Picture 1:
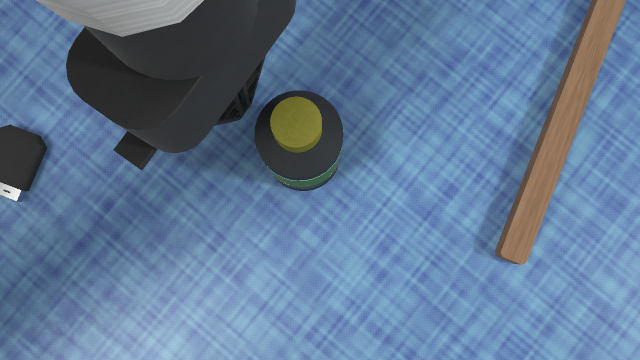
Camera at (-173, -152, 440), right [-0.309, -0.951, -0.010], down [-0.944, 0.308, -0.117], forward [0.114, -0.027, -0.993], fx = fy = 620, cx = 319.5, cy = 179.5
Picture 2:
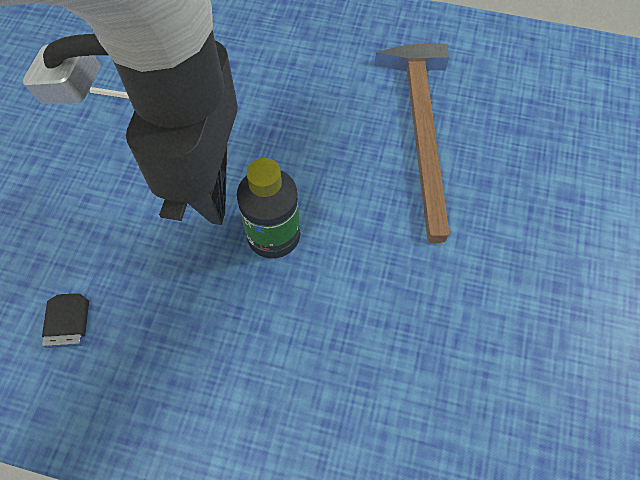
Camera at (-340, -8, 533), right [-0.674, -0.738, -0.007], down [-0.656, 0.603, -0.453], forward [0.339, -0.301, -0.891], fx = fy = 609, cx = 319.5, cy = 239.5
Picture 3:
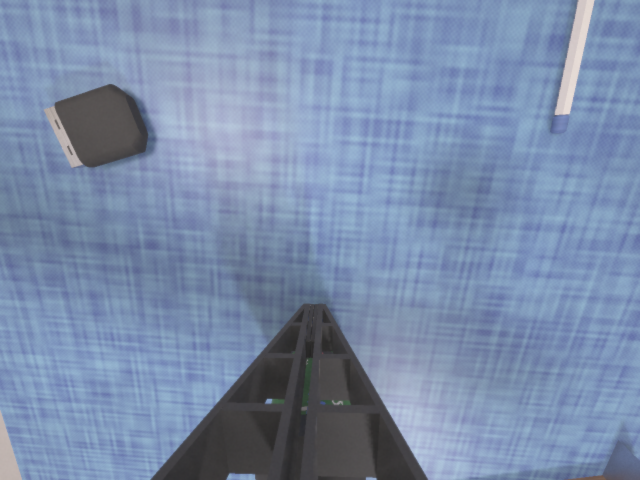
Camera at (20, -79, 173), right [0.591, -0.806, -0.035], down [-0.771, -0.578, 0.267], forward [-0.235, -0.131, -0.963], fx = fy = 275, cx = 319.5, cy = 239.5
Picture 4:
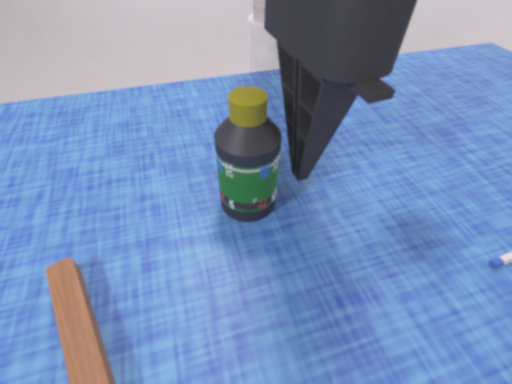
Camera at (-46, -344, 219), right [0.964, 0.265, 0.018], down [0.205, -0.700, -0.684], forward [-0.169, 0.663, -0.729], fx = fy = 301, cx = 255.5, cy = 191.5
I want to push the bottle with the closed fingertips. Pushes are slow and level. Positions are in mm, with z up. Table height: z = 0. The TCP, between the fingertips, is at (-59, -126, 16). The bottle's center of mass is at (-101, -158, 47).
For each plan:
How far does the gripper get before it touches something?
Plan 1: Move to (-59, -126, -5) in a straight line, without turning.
About 17 mm
